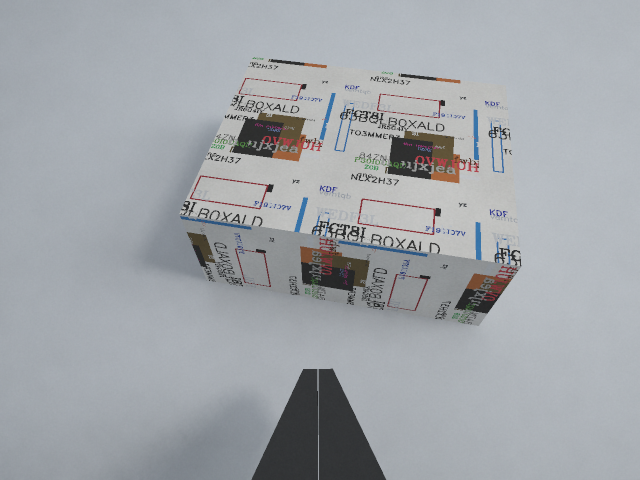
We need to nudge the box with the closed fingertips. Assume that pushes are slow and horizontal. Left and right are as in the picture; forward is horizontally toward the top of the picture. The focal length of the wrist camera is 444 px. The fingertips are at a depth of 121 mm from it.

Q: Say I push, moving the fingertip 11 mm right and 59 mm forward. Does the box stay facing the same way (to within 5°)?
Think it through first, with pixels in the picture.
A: The push goes from (318, 391) to (350, 218).
In the picture, it goes mostly up.
The center of mass is at (357, 181). Projected to the push's height, it's at (359, 164).
The push's line passes through the center of mass.
Pushing up, through the center of mass, slides it with almost no turn.
Answer: Yes.

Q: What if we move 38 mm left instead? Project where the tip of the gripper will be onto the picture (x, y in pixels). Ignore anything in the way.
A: (179, 391)

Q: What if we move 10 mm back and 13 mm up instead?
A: (317, 416)
